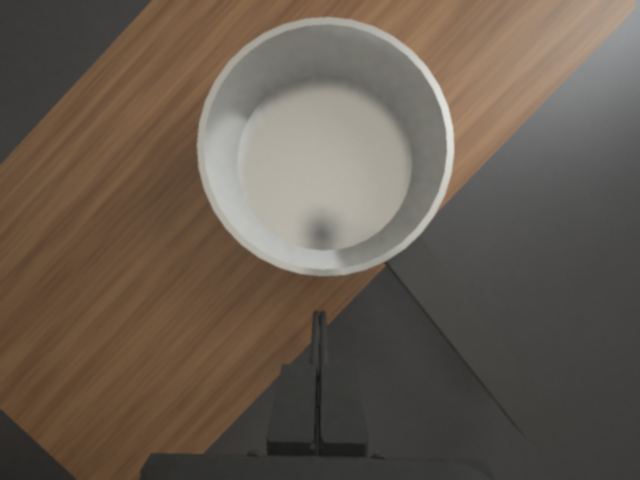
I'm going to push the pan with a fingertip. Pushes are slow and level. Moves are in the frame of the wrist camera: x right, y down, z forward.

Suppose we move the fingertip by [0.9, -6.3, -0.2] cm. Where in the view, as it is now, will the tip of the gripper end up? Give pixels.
[333, 223]

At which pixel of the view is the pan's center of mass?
[338, 176]

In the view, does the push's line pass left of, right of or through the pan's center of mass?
Through it

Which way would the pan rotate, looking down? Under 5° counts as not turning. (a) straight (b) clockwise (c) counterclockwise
a

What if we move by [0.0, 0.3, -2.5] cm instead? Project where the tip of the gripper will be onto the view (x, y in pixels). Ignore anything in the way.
[319, 347]
